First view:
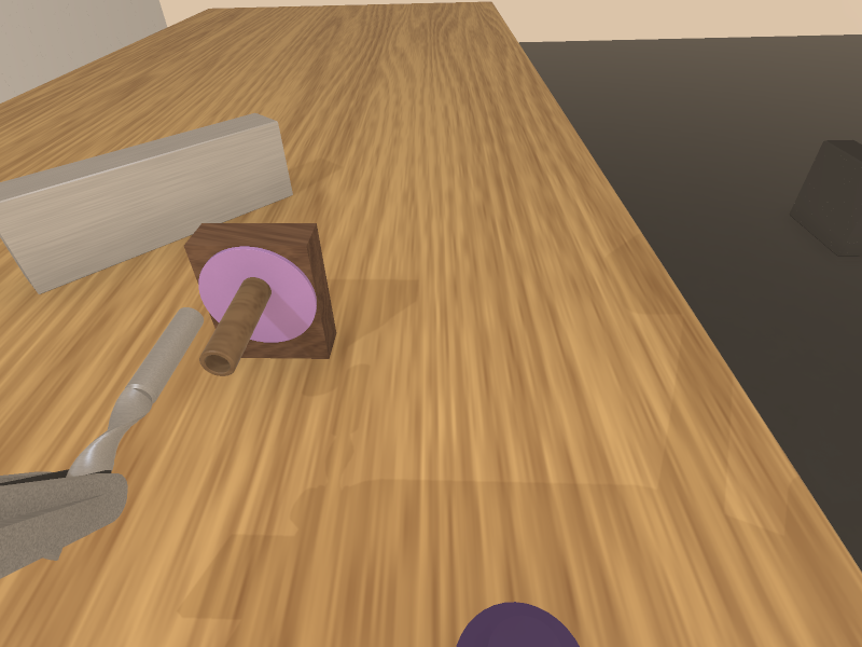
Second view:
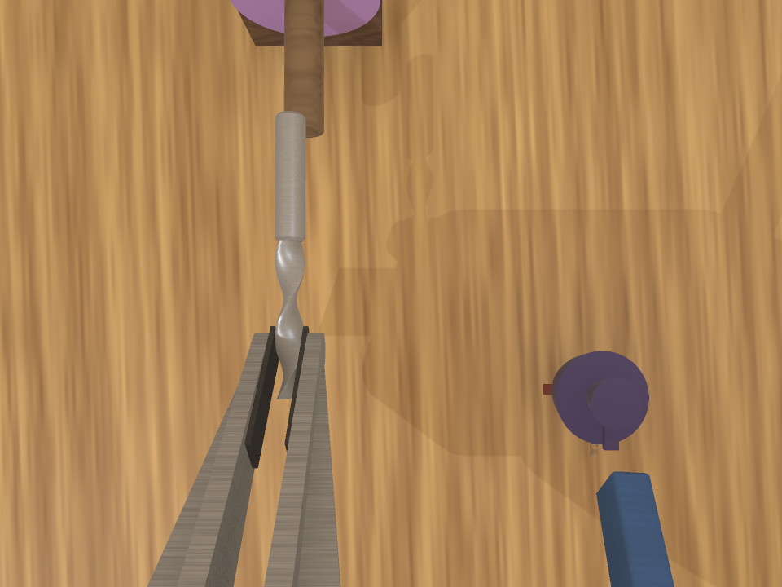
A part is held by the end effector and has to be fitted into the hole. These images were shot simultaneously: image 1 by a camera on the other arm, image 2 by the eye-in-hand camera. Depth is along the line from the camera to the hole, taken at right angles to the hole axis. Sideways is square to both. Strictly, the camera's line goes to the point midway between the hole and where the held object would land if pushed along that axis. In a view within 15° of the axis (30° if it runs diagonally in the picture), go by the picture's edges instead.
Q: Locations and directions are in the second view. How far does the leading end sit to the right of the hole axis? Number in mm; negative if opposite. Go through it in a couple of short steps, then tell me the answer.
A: Leading end at (290,115), hole at (304,132)
Gap along the axis ≈ 2.9 mm
Pushed straight in, it lands at (290,103)
Its miss has a component of 13.5 px to the left
Scale that way ≈ 3.61 px/mm
Offset = 13.5 / 3.61 = 3.7 mm
So: -3.7
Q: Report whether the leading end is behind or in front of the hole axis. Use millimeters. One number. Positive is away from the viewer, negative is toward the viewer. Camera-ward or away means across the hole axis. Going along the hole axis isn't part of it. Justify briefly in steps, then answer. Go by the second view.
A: The second view: leading end at (290,115), hole at (304,132)
The first view: leading end at (191,315), hole at (217,364)
Let g be the gap along the axis, d the offset away from the second view's camera, and s the offset to the right in the second view
s ≈ -3.8 mm
In the second view it looks -4.1 mm out along the axis: 0.95 g + 0.3 d = -4.1
In the first view it looks -13.0 mm across the axis (right is positive): 0.42 d + 0.91 s = -13.0
Solving: g = 2.9 mm, d = -22.7 mm
So: -22.7
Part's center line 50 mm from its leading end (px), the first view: (102,453)
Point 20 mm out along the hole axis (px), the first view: (193,409)
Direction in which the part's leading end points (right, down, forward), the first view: [0.04, -0.63, 0.77]
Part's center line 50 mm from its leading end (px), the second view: (289,307)
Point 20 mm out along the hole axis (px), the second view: (303,198)
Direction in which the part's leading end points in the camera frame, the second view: [0.00, -1.00, 0.02]
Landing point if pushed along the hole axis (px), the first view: (195,310)
